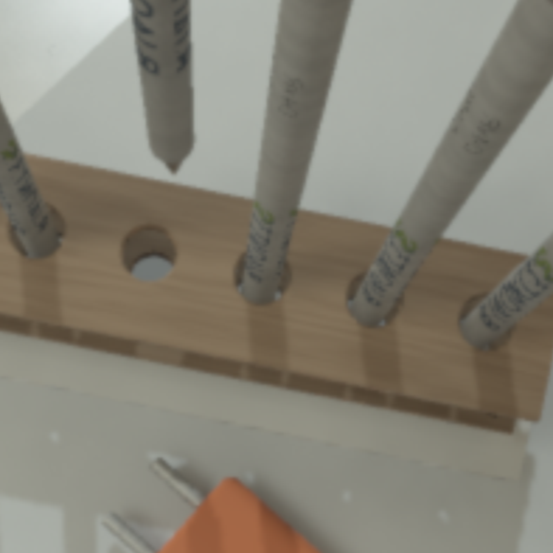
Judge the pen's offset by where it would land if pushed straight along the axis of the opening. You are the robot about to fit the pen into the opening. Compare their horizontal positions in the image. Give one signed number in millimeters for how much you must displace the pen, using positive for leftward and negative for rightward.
+7.3 mm
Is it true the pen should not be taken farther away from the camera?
Yes
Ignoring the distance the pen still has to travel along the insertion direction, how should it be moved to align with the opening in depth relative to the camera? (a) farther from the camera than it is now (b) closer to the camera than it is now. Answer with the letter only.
b
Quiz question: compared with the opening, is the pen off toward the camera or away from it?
Away from it
